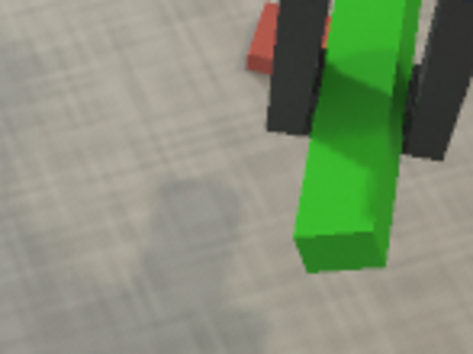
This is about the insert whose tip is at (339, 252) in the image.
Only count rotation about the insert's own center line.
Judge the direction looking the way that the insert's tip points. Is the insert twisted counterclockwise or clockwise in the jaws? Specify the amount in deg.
clockwise, 22.5°
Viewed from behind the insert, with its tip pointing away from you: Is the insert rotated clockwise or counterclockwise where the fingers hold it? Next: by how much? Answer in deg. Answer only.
clockwise, 22.5°
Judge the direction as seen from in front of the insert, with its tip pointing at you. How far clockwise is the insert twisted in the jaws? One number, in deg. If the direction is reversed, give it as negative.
-22.5
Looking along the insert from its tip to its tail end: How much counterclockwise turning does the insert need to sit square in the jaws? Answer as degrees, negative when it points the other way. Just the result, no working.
-22.5
